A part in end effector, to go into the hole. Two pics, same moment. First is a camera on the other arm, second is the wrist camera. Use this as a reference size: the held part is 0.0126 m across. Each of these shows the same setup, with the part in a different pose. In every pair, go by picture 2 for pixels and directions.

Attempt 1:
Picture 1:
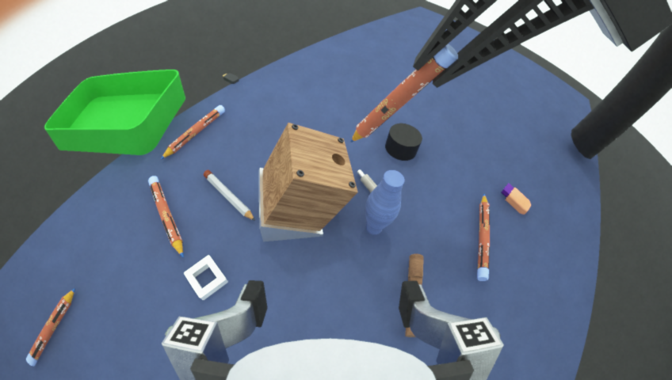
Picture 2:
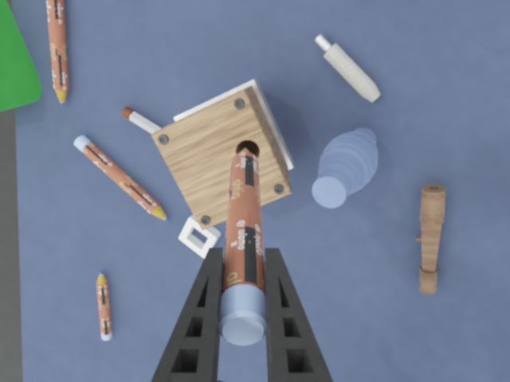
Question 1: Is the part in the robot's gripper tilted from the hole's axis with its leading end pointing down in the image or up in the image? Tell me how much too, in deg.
13.0° up
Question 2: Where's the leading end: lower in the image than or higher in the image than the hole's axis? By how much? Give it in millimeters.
5.3 mm higher
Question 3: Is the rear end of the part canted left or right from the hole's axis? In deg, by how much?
3.7° right
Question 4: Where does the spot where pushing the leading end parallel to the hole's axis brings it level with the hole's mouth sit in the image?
(247, 142)

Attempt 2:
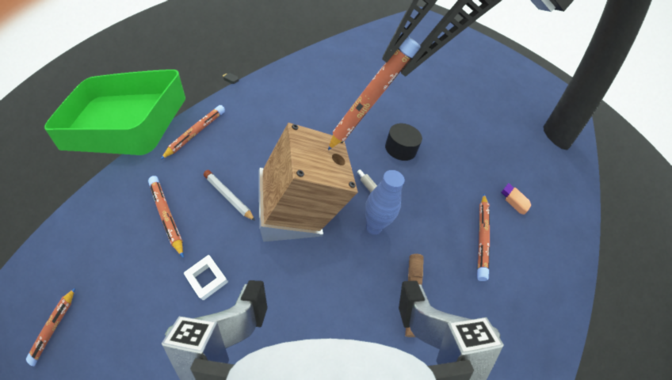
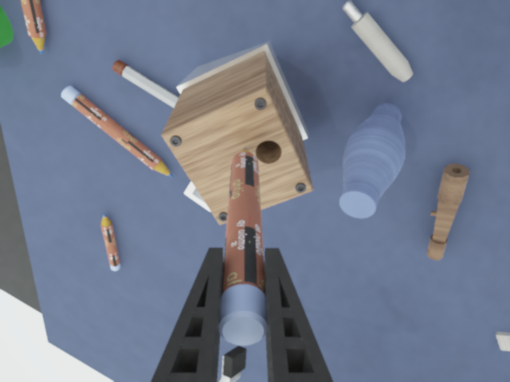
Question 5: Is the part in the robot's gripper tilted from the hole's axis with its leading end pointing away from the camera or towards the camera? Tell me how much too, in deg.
3.5° away
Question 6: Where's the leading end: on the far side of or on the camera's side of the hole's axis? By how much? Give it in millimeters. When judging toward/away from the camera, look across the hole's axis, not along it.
2.5 mm to the camera's side
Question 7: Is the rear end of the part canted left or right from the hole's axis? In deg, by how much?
1.4° right
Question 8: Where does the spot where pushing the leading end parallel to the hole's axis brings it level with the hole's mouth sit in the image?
(245, 147)

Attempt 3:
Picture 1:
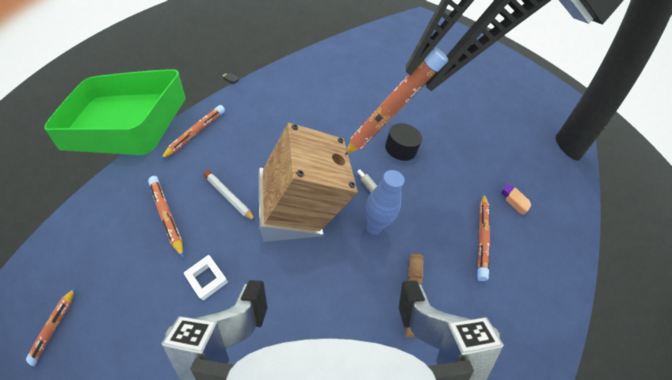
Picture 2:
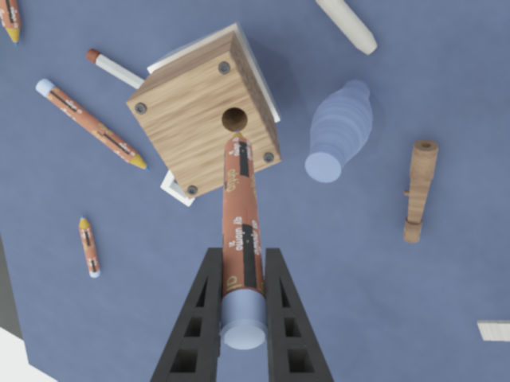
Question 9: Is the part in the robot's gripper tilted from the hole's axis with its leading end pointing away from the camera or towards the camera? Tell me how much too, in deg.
5.9° towards
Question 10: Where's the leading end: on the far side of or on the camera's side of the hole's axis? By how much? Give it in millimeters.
2.1 mm to the far side
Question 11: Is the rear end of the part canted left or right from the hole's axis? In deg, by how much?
2.5° right
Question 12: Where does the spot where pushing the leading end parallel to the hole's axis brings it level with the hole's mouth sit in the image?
(238, 124)

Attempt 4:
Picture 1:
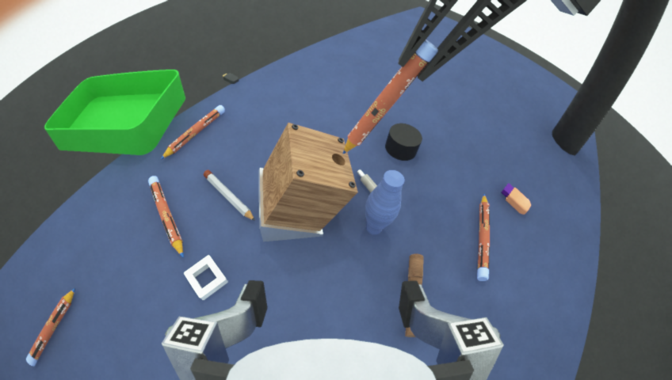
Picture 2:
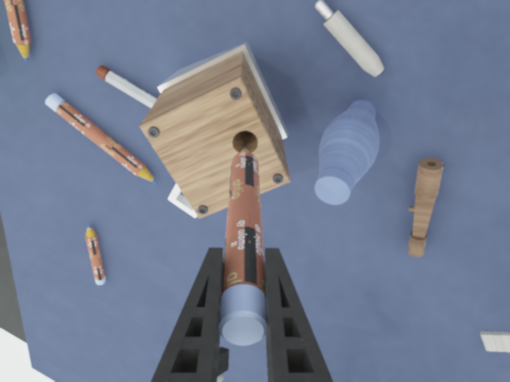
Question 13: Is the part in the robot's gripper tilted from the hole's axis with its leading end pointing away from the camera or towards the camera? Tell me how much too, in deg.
0.0°
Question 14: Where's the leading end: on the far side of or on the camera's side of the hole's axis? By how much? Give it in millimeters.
0.0 mm
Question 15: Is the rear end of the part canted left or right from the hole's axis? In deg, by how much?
0.0°
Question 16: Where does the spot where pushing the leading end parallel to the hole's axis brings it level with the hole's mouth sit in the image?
(245, 142)

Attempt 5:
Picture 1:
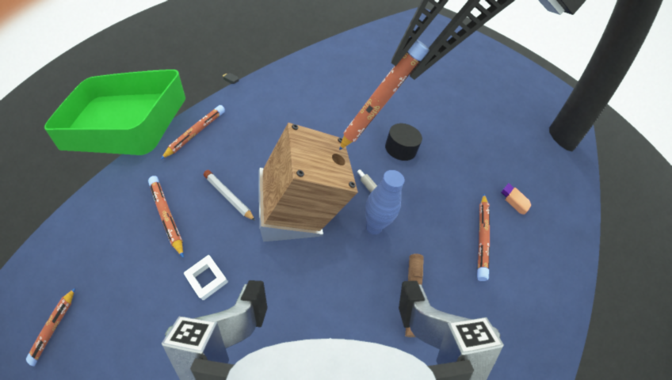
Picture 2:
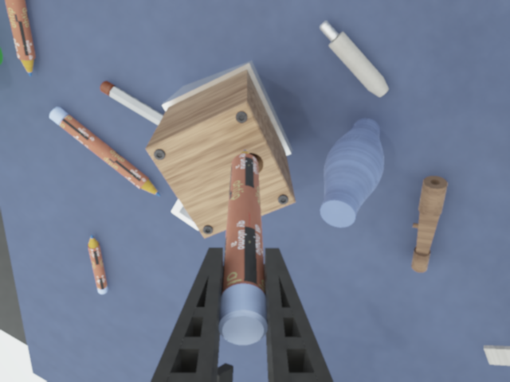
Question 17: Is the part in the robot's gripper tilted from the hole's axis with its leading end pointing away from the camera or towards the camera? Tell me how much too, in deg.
0.5° away
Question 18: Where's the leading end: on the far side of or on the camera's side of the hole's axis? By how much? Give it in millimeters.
9.2 mm to the camera's side
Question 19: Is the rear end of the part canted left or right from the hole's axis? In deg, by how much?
0.0°
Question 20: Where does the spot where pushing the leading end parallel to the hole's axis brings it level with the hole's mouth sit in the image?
(245, 148)
